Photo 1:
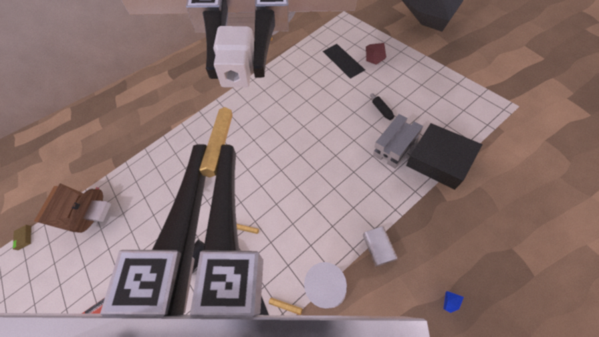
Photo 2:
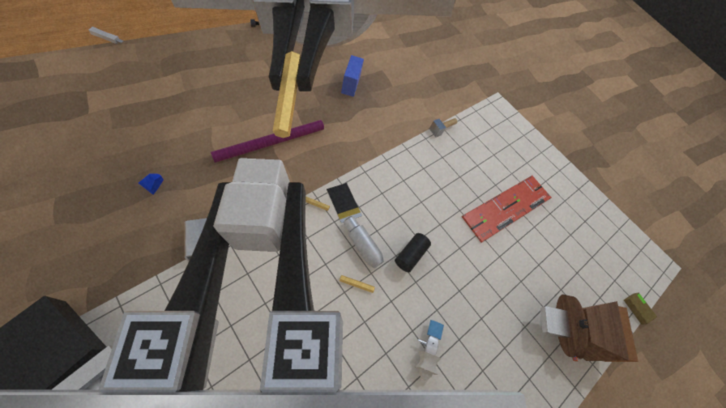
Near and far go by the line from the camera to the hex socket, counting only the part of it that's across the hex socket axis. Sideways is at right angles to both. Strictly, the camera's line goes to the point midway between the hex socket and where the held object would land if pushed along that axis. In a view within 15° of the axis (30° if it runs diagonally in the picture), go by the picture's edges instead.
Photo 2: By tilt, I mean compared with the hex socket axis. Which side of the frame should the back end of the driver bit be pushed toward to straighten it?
Right
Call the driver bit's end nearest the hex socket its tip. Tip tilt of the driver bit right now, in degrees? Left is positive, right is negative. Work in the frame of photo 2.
-3°
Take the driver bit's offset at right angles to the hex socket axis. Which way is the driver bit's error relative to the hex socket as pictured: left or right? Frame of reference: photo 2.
Right
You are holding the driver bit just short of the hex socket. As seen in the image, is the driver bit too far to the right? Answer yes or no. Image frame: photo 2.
Yes
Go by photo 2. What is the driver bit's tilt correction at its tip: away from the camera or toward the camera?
The tip needs 11° toward the camera.
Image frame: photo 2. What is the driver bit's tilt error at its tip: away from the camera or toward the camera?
The tip is off by 11° away from the camera.
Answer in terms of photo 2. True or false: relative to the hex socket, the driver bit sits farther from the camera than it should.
True
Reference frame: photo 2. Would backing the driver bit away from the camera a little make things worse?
Yes
